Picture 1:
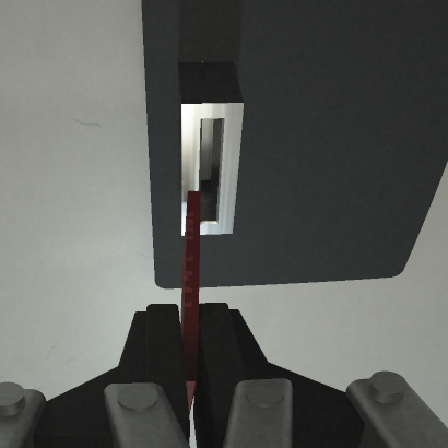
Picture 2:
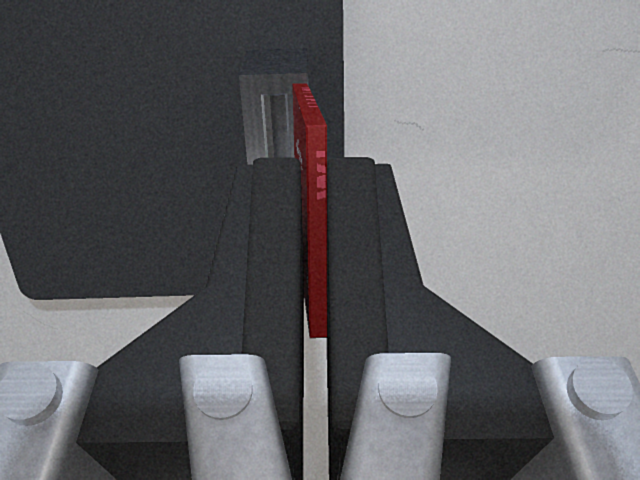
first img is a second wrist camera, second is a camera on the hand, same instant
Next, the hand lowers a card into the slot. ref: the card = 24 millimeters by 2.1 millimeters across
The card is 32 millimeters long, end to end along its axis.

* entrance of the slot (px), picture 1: (210, 175)
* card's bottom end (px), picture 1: (190, 229)
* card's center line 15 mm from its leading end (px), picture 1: (188, 305)
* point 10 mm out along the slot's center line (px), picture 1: (215, 213)
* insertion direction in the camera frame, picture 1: [-0.02, -0.70, 0.71]
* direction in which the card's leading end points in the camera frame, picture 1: [0.05, -0.83, 0.56]
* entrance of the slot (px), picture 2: (279, 169)
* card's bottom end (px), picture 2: (301, 164)
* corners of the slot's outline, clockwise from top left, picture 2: (263, 96), (284, 95), (293, 233), (274, 234)
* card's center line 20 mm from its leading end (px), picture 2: (310, 204)
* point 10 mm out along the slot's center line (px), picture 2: (276, 197)
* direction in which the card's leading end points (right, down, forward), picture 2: [-0.08, -0.36, 0.93]
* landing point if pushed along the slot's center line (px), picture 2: (302, 140)
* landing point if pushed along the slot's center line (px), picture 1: (188, 195)
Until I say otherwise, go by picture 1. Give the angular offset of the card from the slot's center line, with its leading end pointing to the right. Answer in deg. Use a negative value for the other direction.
5
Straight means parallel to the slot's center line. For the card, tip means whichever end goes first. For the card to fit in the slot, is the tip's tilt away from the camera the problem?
No
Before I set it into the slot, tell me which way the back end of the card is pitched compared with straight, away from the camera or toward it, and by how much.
Away from the camera by 10°
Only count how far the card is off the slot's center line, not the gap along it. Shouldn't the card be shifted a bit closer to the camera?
Yes
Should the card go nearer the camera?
Yes
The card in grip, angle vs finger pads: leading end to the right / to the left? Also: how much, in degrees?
right, 4°
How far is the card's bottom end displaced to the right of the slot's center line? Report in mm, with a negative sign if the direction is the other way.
-5
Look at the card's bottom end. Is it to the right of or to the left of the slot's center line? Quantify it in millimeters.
left, 5 mm
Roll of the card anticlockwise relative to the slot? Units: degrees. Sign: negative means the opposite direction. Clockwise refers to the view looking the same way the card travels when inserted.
-2
